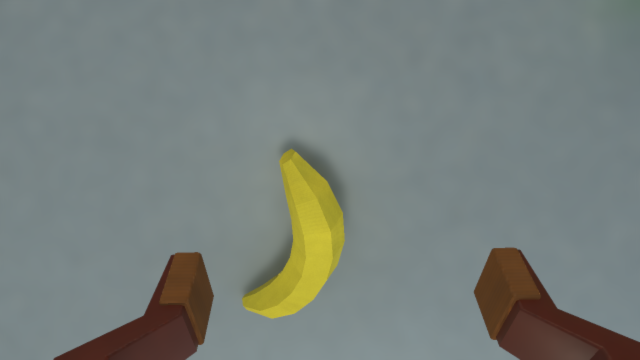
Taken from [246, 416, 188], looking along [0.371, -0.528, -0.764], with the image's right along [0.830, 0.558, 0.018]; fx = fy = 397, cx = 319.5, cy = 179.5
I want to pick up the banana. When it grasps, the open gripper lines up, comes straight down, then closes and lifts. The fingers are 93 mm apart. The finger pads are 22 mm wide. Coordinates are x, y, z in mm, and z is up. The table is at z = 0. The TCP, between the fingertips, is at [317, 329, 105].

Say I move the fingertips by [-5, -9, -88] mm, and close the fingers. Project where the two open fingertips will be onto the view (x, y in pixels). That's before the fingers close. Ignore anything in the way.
[225, 138] and [405, 136]

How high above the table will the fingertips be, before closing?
17 mm

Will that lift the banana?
No

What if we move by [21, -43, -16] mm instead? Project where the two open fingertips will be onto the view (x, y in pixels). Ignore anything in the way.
[221, 310] and [428, 306]

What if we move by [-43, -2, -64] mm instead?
[142, 118] and [360, 116]

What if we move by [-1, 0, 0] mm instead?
[205, 274] and [479, 269]

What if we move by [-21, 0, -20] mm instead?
[165, 211] and [424, 207]
